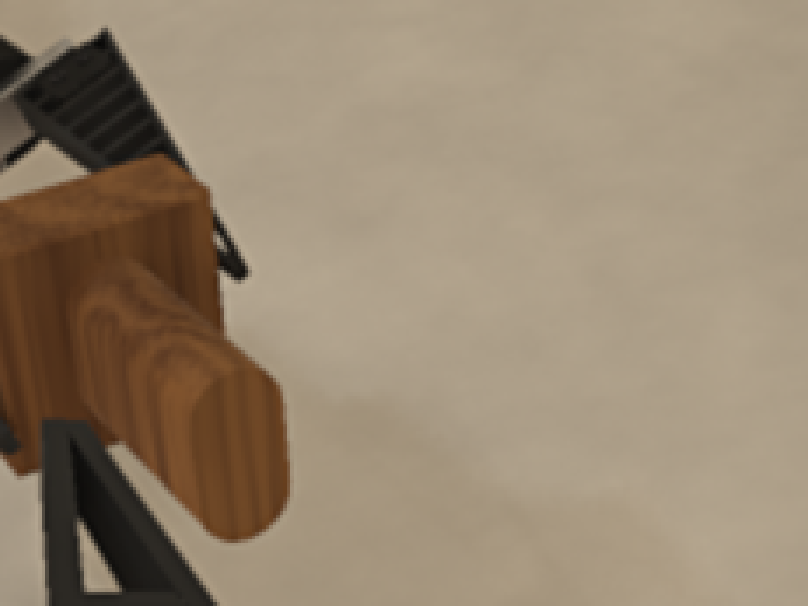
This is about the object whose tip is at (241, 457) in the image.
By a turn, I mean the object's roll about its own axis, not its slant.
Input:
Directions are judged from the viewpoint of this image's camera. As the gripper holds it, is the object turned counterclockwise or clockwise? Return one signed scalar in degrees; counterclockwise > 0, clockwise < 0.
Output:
-21

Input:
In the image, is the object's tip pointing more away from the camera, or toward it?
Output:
Toward

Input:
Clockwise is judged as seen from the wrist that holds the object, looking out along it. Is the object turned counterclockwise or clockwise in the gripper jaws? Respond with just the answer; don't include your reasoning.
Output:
Counterclockwise
